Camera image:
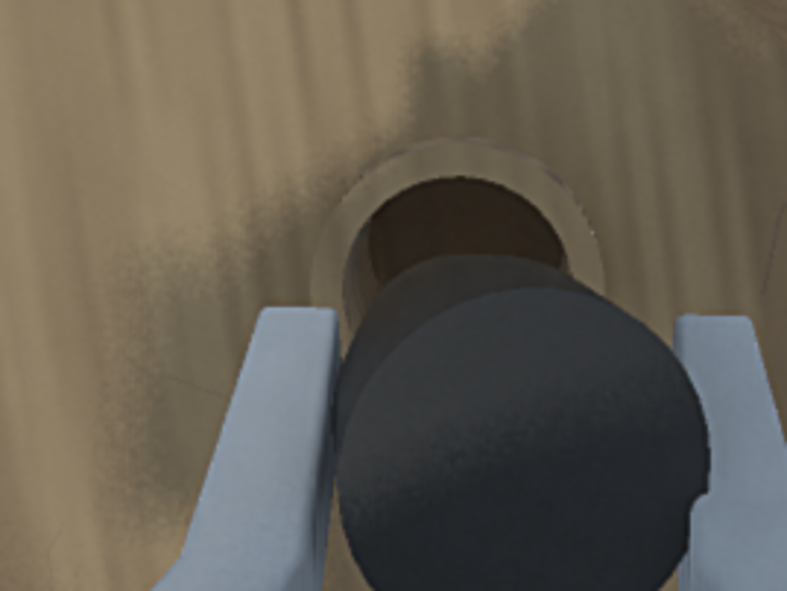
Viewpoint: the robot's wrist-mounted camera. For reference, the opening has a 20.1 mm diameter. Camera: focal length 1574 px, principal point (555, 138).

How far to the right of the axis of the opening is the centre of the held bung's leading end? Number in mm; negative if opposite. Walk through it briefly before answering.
Leading end at (460, 359), opening at (457, 290)
Gap along the axis ≈ 28.4 mm
Pushed straight in, it lands at (471, 281)
Its miss has a component of 13.6 px to the right
Scale that way ≈ 11.49 px/mm
Offset = 13.6 / 11.49 = 1.2 mm
=> 1.2

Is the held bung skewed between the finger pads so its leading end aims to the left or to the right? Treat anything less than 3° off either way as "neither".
Left

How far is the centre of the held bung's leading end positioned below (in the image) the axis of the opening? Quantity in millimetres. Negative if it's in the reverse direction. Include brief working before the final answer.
Leading end at (460, 359), opening at (457, 290)
Gap along the axis ≈ 28.4 mm
Pushed straight in, it lands at (471, 281)
Its miss has a component of 8.4 px toward the top of the picture
Scale that way ≈ 11.31 px/mm
Offset = 8.4 / 11.31 = 0.7 mm
=> -0.7

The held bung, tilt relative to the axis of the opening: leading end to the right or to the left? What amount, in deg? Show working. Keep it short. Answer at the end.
Leading end at (460, 359)
20 mm back along its center line: (512, 447)
If it were straight, that would be at (447, 444)
The difference has a component of 64.3 px to the right
At about 17.66 px/mm, that's 64.3 / 17.66 = 3.6 mm
Its tail end leans asin(3.6 / 20) = 10° that way, so its leading end points to the left
=> Left, 10°

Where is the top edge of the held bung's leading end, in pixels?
(459, 253)

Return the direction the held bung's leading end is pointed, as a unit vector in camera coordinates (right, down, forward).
[-0.21, -0.11, 0.97]

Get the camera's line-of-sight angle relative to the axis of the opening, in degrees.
11°

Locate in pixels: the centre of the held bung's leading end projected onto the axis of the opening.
(443, 370)
